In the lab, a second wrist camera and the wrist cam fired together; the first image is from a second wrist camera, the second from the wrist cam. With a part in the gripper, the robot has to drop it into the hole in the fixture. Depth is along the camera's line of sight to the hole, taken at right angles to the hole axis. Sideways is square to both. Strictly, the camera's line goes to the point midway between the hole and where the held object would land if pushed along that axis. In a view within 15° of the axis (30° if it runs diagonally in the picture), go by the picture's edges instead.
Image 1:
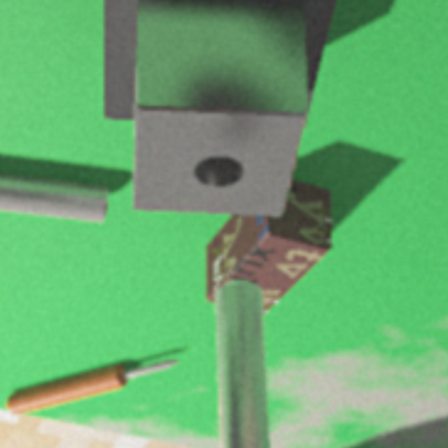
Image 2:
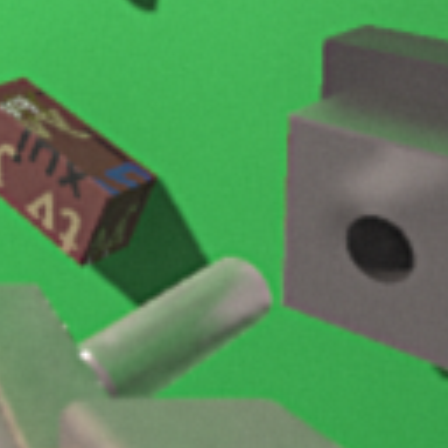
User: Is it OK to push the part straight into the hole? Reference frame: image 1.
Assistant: Not yet. Shift the part 3.1 mm to the left and 10.2 mm nearer to the camera. Then guide it straight in.
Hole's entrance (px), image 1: x=219, y=171
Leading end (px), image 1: x=238, y=289
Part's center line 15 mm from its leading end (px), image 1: x=242, y=370
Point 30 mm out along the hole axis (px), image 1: x=220, y=334
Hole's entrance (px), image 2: x=379, y=249
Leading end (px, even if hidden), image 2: x=242, y=288
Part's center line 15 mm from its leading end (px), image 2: x=181, y=328
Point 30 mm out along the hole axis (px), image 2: x=269, y=320
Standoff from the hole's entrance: 16.2 mm
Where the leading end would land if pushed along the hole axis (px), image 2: x=301, y=254
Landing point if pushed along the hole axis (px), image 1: x=237, y=207
